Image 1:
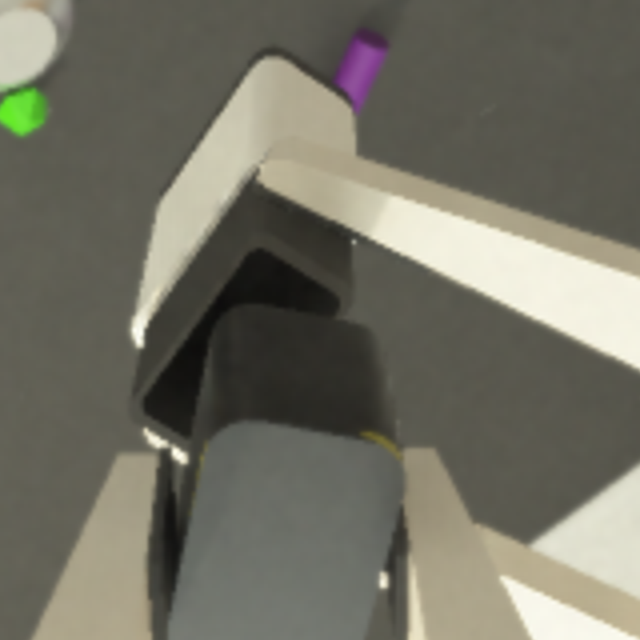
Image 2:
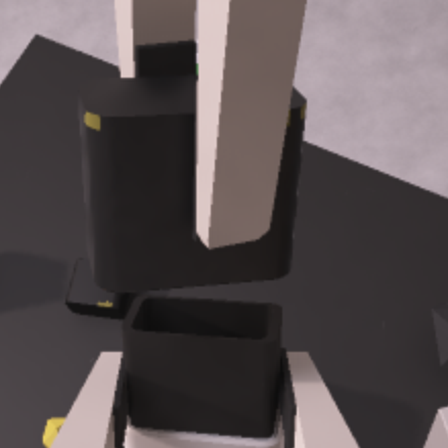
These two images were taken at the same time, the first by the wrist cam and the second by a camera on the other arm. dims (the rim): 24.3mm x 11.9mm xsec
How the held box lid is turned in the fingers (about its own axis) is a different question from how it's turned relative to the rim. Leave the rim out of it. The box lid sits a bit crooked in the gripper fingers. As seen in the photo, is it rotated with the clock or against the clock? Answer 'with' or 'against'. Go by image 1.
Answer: with
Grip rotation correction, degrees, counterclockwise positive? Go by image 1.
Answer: +13°
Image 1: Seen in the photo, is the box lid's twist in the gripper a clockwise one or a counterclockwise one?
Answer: It's a clockwise twist.
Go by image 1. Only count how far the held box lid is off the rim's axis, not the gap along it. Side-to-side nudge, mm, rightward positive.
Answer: -3.9 mm
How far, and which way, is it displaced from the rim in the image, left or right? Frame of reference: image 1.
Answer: 3.9 mm right
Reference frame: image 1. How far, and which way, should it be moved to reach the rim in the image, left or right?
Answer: 3.9 mm left
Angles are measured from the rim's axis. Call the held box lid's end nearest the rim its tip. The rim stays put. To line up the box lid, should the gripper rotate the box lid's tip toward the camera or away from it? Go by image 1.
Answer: Rotate the tip 2° toward the camera.
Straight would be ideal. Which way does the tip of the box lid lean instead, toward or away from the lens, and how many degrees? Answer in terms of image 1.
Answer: Away from the lens, 2°
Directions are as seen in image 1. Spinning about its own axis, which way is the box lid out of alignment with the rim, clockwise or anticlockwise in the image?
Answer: It's out anticlockwise.
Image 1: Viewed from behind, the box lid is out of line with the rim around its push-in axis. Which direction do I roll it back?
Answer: Clockwise
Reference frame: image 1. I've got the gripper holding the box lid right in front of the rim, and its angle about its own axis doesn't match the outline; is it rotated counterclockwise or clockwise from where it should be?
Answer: It's rotated 22° counterclockwise from where it should be.
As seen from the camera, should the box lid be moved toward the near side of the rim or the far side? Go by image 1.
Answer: near
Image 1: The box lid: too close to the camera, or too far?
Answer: Too far
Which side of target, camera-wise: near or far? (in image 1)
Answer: Far.
